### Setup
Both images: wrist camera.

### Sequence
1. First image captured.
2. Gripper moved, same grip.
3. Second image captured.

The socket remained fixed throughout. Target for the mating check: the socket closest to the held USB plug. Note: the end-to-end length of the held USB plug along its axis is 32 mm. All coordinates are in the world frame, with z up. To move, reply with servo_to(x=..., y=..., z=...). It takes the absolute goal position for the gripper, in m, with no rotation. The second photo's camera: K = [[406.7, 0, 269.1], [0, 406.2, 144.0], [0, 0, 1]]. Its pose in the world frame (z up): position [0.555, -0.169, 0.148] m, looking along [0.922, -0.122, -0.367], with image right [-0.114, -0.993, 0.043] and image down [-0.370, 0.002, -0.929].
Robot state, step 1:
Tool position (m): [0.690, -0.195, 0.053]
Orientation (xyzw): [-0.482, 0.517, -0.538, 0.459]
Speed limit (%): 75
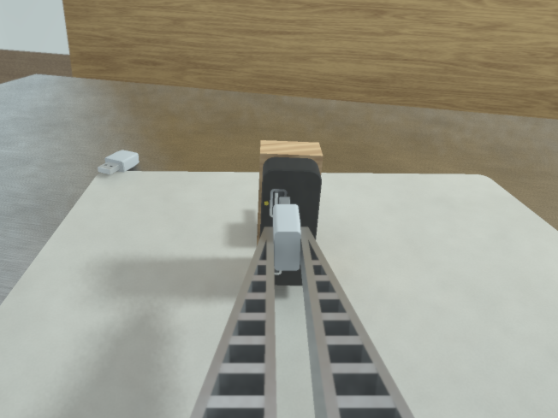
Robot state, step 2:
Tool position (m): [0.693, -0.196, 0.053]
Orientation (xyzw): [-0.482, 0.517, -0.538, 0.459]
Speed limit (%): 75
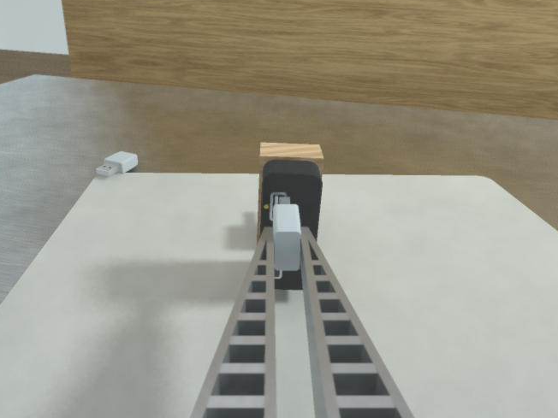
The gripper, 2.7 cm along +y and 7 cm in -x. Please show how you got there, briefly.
Now at [0.693, -0.196, 0.053]
Move by [-0.070, 0.027, 0.000]
x: 0.693 - 0.070 = 0.623
y: -0.196 + 0.027 = -0.169
z: 0.053 + 0.000 = 0.053
Final answer: servo_to(x=0.623, y=-0.169, z=0.053)
